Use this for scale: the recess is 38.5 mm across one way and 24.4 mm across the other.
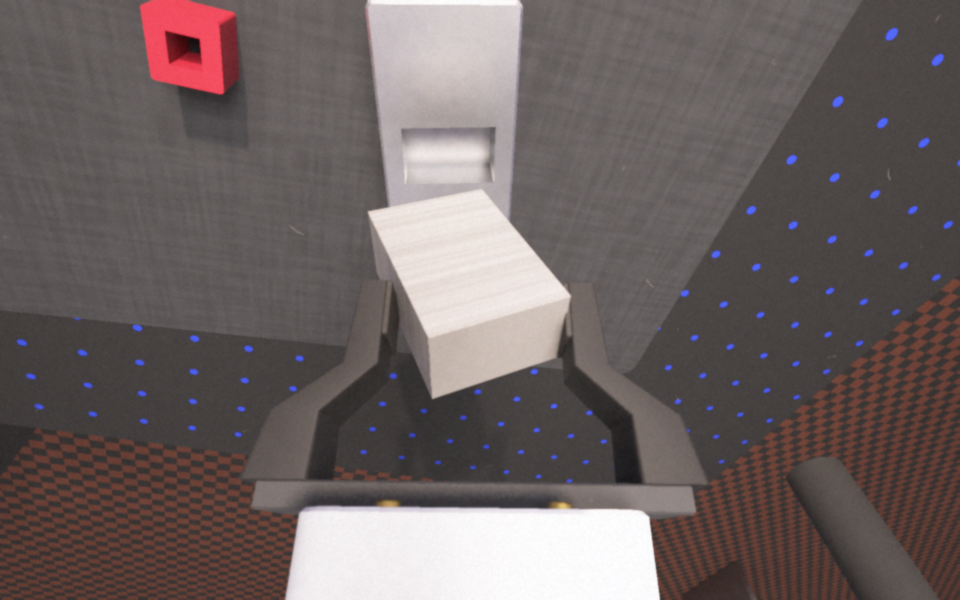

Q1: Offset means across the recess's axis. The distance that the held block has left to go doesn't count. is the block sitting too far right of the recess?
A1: no

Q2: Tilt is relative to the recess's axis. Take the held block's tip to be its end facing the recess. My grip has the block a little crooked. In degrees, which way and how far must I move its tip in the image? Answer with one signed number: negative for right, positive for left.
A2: -19°

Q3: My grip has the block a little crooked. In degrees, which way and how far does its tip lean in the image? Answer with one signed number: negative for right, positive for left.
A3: 19°

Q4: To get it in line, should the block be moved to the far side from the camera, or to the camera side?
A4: To the camera side, 1.5 mm.

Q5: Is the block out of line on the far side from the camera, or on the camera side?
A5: On the far side from the camera, 1.5 mm.

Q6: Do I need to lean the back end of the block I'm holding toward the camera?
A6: Yes.
